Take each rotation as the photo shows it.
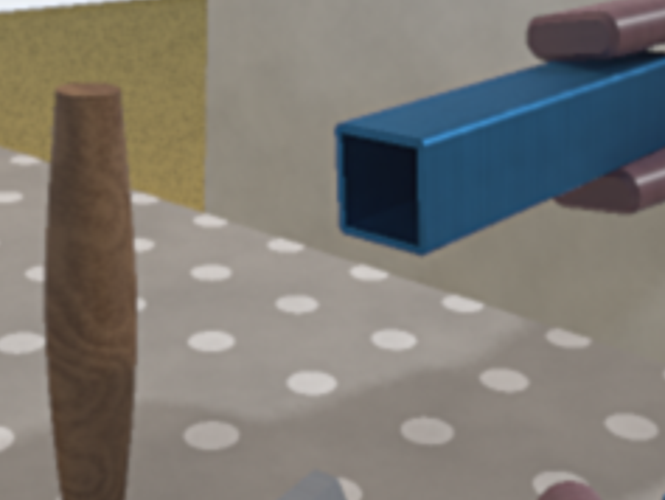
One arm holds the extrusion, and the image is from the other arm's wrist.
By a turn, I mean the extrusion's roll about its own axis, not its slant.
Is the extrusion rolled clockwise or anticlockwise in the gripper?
Clockwise
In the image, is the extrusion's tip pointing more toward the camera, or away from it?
Toward
